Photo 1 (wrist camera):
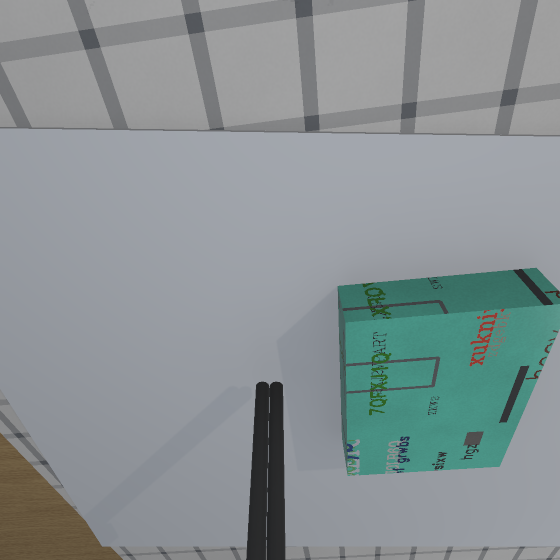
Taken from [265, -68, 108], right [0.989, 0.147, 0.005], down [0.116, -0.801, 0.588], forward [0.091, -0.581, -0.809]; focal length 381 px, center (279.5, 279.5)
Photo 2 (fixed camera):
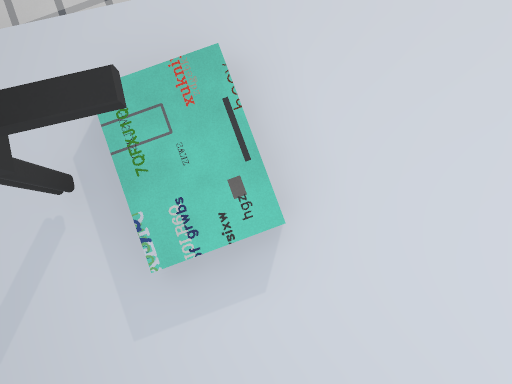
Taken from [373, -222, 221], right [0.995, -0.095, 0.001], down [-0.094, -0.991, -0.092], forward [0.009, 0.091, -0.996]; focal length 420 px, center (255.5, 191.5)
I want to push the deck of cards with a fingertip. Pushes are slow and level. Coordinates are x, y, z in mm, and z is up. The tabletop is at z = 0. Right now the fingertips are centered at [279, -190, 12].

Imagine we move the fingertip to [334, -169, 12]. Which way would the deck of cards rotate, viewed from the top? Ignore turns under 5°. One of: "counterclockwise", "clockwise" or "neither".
clockwise

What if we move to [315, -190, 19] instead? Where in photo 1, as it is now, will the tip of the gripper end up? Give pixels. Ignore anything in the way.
[361, 412]
